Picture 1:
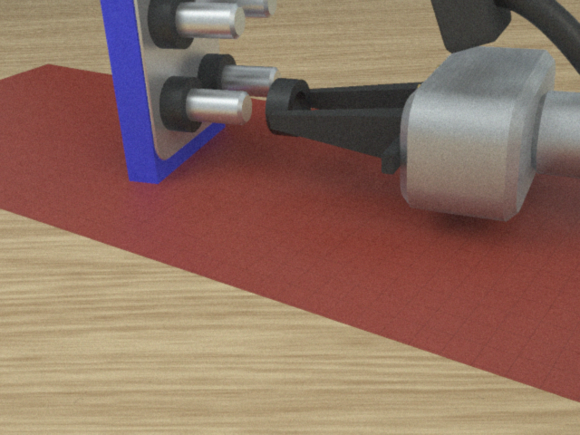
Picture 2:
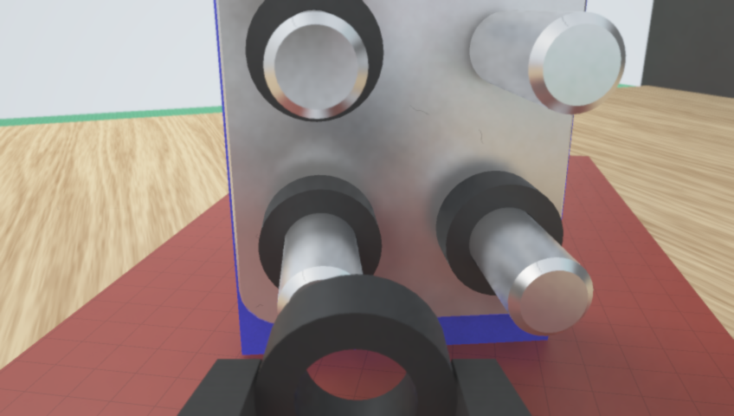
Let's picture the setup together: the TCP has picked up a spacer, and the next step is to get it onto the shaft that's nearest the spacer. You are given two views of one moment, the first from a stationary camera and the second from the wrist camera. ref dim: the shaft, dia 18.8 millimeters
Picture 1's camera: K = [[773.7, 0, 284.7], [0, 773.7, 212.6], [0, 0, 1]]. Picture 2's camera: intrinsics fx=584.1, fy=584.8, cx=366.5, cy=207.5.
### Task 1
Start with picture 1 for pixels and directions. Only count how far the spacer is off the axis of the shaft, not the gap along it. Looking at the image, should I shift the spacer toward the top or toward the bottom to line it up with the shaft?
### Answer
Shift it toward the bottom of the image.

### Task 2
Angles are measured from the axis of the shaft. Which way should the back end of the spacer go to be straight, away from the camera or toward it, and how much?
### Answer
Away from the camera, 5 degrees.

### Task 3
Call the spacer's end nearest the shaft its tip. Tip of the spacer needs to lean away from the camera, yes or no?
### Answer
No

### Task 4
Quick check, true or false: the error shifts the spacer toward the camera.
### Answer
False

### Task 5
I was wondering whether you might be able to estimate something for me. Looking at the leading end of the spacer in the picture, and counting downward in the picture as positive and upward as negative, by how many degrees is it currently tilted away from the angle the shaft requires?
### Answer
-2°
